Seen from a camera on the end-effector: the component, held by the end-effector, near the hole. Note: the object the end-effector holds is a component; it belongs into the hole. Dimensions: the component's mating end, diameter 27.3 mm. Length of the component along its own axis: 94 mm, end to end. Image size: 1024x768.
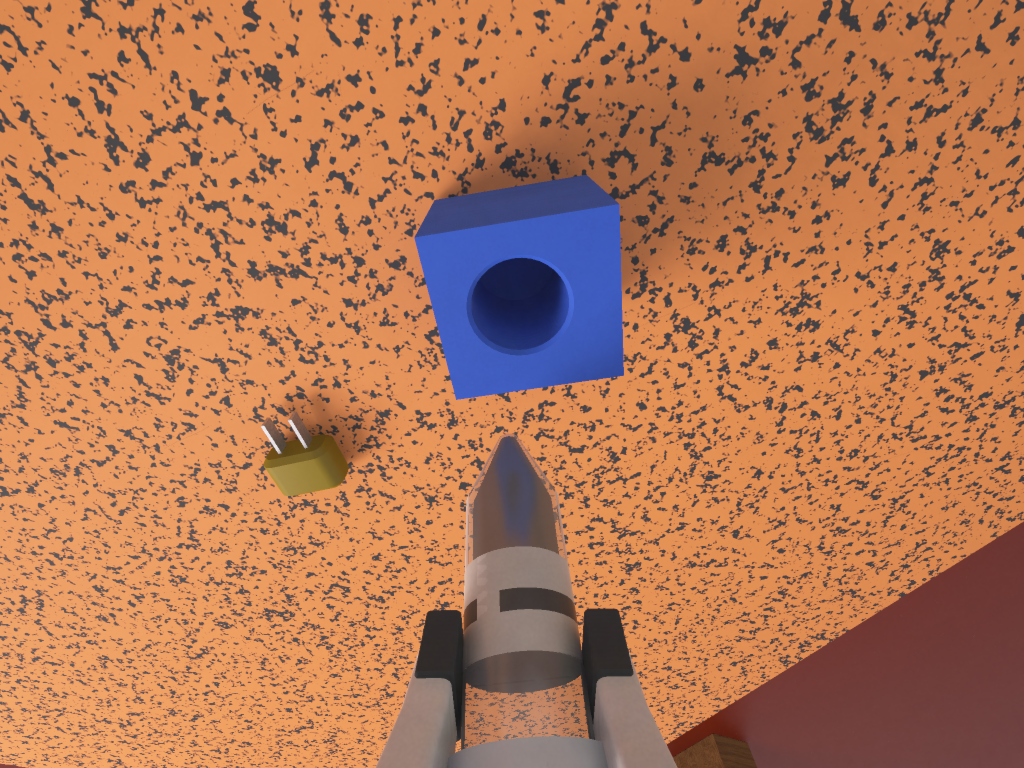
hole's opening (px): (520, 308)
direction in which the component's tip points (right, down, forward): [-0.05, -0.66, 0.75]
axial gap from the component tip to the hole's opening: 3.2 mm
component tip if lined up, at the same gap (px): (520, 312)
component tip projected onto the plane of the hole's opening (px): (508, 434)
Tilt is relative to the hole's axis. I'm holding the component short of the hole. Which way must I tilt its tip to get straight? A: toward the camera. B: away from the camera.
B
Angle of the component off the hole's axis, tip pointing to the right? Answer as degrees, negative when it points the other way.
-1
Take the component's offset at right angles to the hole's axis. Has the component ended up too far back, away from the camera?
Yes
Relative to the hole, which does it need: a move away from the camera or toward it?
toward
